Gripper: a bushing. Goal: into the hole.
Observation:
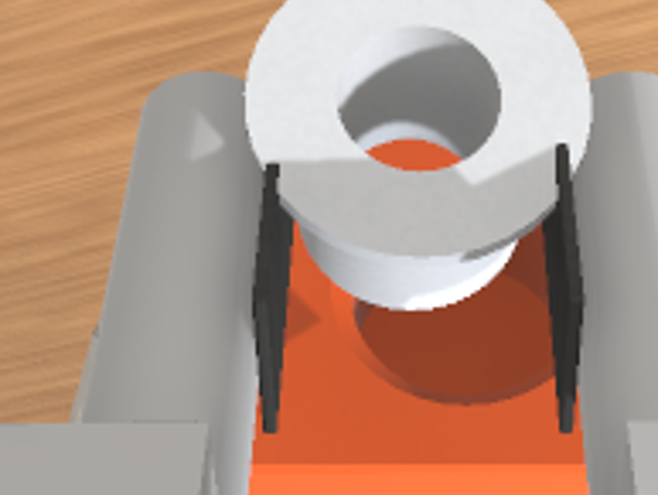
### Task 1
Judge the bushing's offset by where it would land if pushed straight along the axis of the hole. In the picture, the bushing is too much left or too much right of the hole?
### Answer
Too much left
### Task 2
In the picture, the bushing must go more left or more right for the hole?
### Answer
More right
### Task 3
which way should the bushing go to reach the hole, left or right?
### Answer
right
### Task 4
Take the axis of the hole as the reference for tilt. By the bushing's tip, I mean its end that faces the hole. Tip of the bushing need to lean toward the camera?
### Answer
Yes
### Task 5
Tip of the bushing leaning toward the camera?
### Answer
No
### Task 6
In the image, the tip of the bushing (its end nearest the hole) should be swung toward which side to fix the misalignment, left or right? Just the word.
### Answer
right
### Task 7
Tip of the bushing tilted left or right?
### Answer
Left
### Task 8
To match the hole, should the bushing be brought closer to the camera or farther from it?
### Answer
Closer
